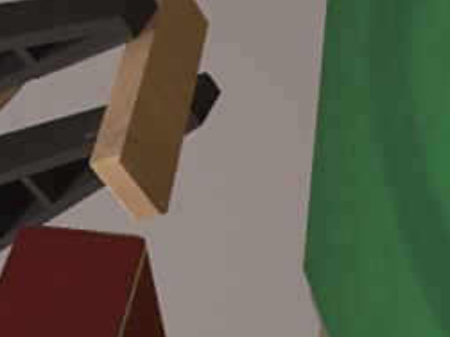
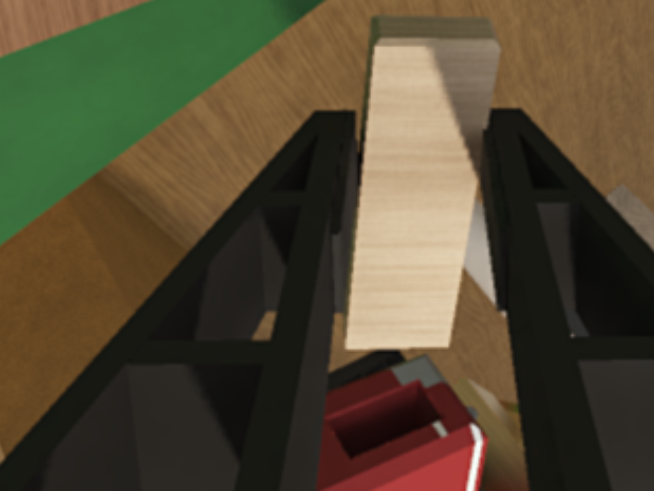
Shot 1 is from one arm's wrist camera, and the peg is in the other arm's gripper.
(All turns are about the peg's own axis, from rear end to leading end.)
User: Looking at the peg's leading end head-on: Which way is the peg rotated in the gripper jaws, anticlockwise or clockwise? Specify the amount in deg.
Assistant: Clockwise, 6 degrees

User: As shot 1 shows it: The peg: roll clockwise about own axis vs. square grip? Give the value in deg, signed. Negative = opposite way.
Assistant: 6

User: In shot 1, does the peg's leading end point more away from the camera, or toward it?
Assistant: Toward

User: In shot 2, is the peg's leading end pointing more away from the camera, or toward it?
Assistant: Away

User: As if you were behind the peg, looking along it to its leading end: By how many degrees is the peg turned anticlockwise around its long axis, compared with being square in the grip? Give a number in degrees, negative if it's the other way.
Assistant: 6
